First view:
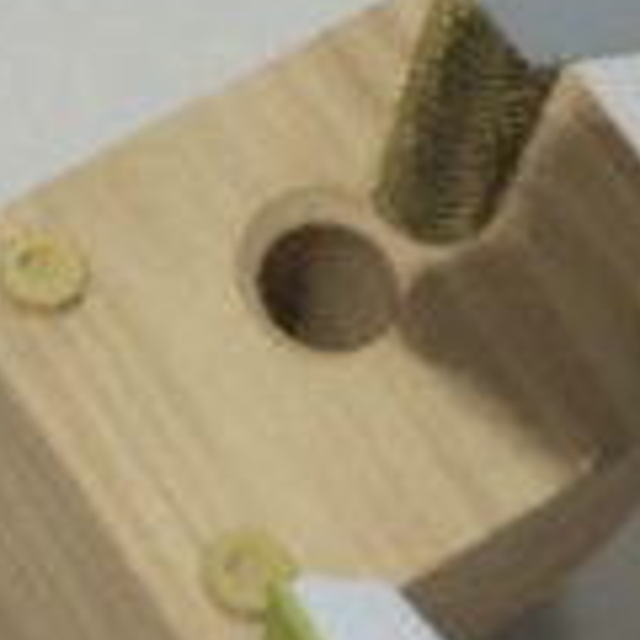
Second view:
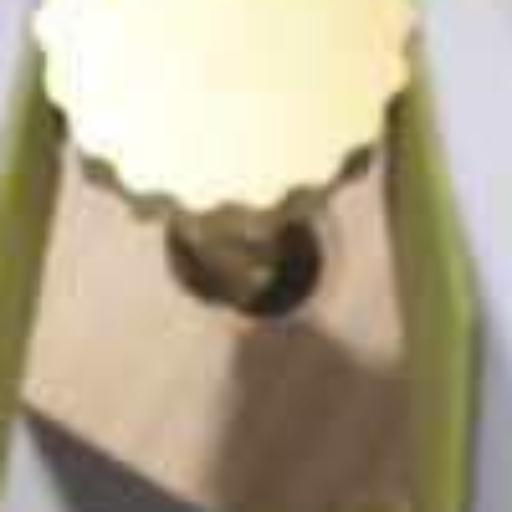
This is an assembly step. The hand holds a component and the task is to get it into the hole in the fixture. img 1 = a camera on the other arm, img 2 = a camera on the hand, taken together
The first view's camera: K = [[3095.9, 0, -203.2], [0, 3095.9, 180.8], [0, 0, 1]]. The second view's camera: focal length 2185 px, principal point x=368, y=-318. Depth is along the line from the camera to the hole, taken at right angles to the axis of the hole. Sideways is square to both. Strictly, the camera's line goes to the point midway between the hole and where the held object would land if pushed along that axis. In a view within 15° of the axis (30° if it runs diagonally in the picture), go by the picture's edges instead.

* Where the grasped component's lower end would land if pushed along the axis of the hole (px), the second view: x=236, y=286
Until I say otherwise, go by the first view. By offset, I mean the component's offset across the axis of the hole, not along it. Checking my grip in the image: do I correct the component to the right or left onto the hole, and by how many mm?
Left, 2.4 mm
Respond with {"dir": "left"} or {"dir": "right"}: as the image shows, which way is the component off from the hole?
{"dir": "right"}
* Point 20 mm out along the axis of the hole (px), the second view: x=252, y=221
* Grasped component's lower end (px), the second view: x=220, y=253
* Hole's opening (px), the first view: x=335, y=276
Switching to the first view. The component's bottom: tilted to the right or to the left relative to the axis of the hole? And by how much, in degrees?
Right, 5.1°
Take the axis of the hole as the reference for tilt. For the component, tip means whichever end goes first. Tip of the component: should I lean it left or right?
Left.
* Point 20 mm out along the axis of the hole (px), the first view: x=415, y=139
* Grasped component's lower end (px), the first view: x=432, y=192
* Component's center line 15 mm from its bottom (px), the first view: x=491, y=49
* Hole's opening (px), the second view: x=265, y=257
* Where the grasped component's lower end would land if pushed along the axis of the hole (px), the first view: x=351, y=321
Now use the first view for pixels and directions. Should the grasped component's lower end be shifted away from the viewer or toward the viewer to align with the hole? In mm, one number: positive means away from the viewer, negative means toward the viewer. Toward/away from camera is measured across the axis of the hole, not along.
+2.2
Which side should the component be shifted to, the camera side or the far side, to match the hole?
The far side, 2.2 mm.
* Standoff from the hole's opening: 19.5 mm
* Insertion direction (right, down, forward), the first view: [-0.08, 0.42, 0.90]
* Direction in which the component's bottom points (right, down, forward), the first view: [-0.04, 0.52, 0.86]
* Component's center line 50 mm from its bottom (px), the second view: x=226, y=41
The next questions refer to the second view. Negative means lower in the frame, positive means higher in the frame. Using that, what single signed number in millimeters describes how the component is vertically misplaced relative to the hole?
-2.2 mm
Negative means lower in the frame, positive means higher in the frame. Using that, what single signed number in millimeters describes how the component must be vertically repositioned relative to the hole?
+2.2 mm
